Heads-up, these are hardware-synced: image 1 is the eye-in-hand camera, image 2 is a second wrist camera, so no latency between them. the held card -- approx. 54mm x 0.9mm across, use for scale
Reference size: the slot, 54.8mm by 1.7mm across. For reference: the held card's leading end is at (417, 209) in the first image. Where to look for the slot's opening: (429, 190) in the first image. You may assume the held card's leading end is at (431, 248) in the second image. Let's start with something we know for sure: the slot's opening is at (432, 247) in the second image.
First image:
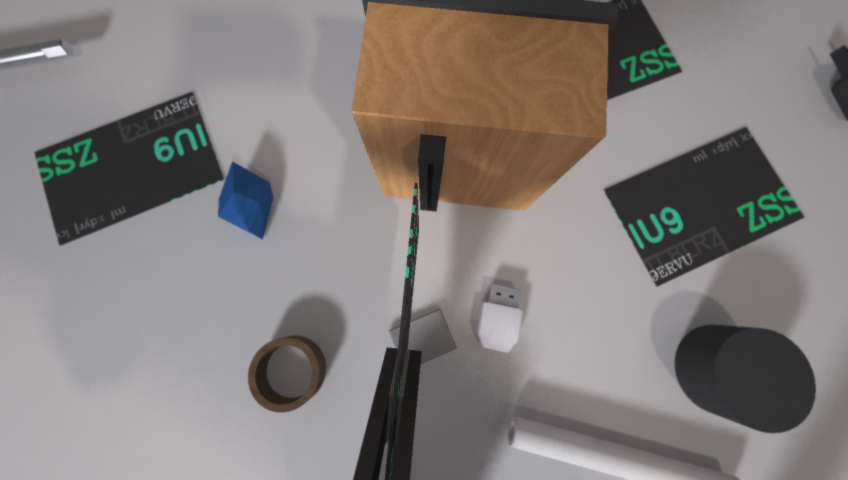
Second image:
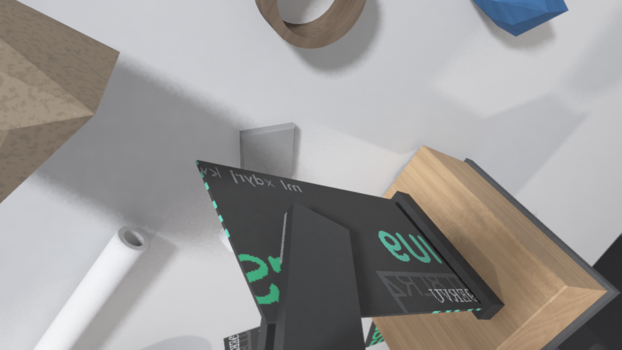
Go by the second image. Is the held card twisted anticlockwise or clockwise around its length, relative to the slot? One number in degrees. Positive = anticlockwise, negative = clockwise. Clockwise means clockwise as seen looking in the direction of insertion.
0
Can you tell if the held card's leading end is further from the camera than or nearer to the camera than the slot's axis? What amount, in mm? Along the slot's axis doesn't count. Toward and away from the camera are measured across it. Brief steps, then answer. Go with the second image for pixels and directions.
The second image: leading end at (431, 248), slot at (432, 247)
The first image: leading end at (417, 209), slot at (429, 190)
Let g be the gap along the axis, d the offset away from the second image's camera, and s the offset downward in the second image
s ≈ 0.4 mm
In the second image it looks 0.2 mm out along the axis: 0.58 g + 0.82 d = 0.2
In the first image it looks 7.4 mm out along the axis: 0.95 g + 0.24 d - 0.19 s = 7.4
Solving: g = 9.5 mm, d = -6.5 mm
=> nearer, 6.5 mm
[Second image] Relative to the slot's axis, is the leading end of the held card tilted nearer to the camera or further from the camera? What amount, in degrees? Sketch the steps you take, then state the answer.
Leading end at (431, 248)
50 mm back along its center line: (332, 238)
If it were straight, that would be at (330, 230)
The difference has a component of 3.1 px nearer to the camera
At about 2.3 px/mm, that's 3.1 / 2.3 = 1.3 mm
Its back end leans asin(1.3 / 50) = 1° that way, so its leading end points further from the camera
=> further, 1 degree
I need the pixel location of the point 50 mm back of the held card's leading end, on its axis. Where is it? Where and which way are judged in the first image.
(403, 350)
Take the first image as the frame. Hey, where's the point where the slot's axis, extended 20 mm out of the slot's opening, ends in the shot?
(423, 241)
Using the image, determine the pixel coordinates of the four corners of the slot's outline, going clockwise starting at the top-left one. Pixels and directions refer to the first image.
(427, 164), (433, 164), (430, 209), (426, 208)
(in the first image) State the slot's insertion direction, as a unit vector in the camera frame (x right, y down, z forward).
[0.11, -0.98, 0.17]
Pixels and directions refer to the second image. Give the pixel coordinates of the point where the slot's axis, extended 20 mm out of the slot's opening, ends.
(399, 241)
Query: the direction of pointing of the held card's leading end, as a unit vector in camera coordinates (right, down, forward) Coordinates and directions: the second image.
[0.75, 0.17, 0.64]
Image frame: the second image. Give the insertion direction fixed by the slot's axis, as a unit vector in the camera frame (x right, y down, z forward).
[0.76, 0.21, 0.61]
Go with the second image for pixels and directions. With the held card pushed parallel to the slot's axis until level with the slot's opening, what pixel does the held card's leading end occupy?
(446, 251)
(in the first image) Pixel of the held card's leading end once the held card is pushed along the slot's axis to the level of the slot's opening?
(420, 185)
